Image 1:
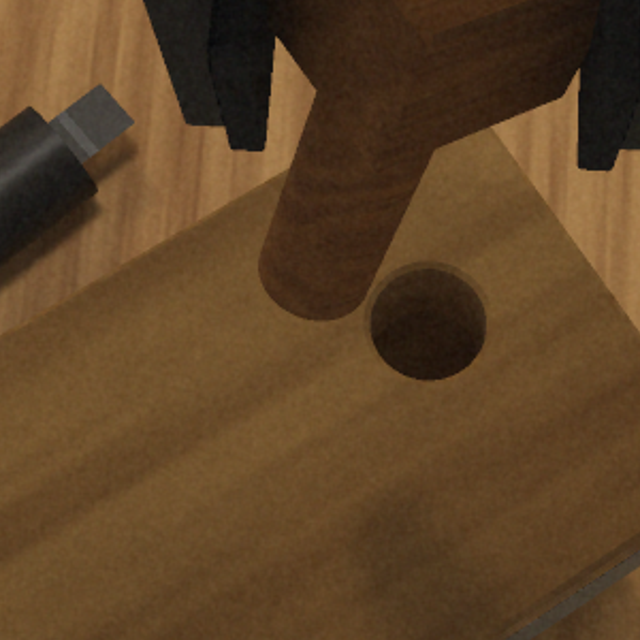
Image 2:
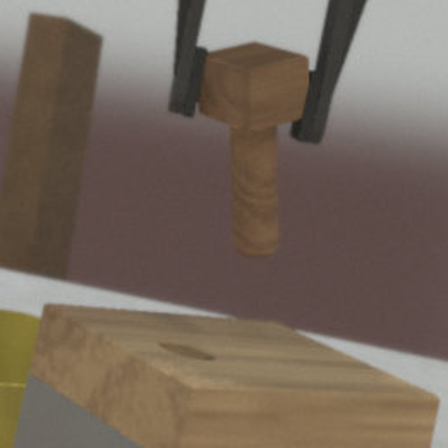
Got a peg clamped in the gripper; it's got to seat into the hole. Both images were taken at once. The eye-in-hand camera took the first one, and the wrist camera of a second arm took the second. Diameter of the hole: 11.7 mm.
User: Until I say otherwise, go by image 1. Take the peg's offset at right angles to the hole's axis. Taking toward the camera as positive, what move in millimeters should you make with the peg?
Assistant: -3.3 mm

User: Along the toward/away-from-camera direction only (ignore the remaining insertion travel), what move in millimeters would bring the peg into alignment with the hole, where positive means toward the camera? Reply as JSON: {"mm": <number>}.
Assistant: {"mm": -3.3}

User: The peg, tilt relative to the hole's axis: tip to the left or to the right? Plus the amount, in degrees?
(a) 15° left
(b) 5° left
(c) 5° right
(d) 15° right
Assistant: a
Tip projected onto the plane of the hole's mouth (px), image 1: (320, 356)
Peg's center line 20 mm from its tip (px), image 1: (367, 141)
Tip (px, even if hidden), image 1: (310, 282)
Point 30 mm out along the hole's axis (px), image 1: (438, 211)
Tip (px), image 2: (255, 252)

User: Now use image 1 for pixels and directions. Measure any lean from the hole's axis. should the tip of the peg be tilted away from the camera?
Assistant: yes

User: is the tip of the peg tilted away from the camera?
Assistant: no
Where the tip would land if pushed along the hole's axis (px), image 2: (233, 356)
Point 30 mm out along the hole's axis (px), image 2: (215, 209)
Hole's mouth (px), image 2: (186, 349)
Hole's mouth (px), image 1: (428, 322)
